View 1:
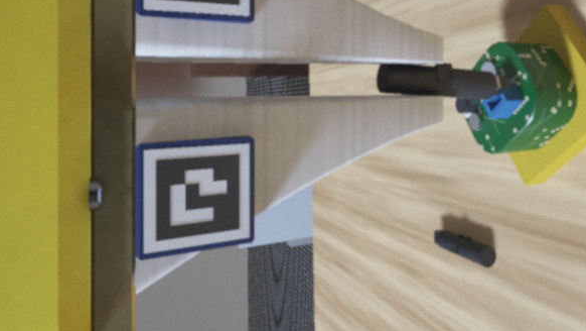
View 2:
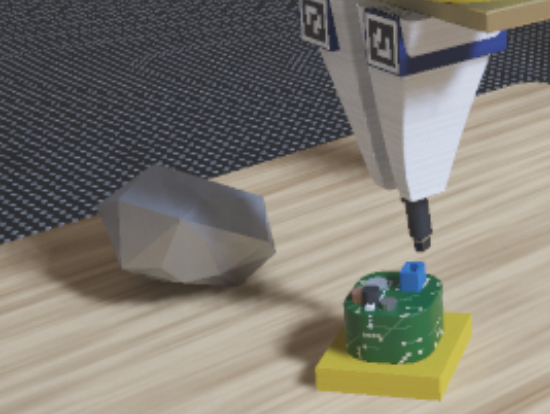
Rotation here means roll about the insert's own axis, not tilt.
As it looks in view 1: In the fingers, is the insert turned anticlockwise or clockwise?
anticlockwise

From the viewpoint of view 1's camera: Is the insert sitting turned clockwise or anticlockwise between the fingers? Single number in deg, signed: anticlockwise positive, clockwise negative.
25

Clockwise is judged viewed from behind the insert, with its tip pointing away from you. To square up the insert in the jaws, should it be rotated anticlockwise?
no

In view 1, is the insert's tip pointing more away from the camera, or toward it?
away

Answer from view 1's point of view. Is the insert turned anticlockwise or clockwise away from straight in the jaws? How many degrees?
anticlockwise, 25°
